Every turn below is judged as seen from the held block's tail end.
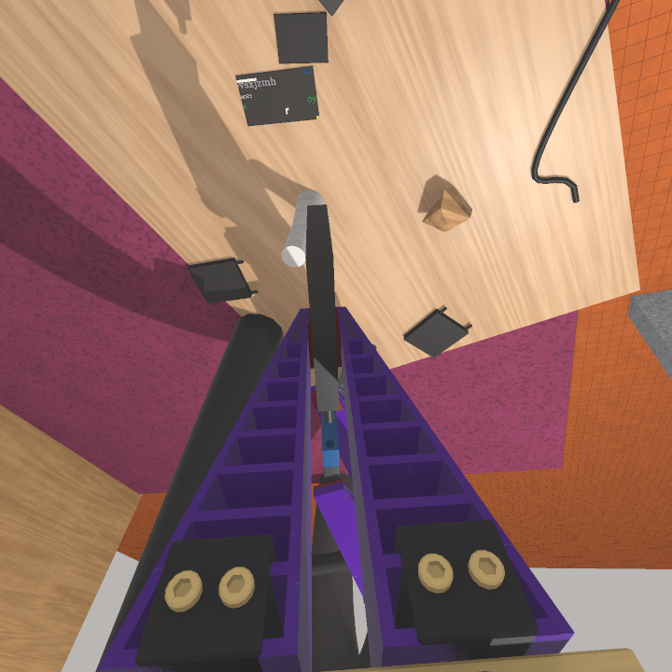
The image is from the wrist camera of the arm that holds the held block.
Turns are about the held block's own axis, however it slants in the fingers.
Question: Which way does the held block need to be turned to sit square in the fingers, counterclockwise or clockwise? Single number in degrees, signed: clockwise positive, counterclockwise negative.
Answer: 0
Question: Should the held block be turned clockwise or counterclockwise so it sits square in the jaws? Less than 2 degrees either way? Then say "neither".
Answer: neither
